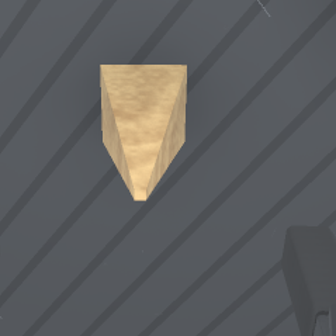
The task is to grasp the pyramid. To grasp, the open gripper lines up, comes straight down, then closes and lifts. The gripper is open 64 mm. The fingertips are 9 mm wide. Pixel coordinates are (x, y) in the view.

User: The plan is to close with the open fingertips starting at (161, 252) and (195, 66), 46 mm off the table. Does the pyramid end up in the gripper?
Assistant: No.
